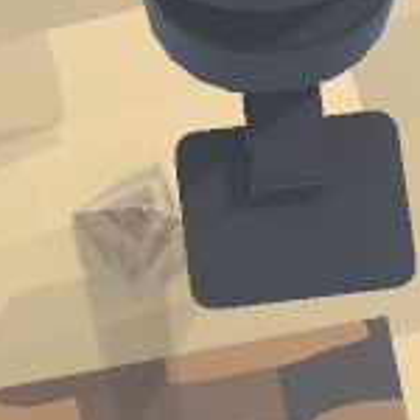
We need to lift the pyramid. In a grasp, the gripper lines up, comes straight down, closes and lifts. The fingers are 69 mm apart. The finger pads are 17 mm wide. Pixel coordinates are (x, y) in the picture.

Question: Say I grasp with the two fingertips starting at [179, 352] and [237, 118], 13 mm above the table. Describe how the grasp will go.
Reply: It slips out of the fingers as they lift.
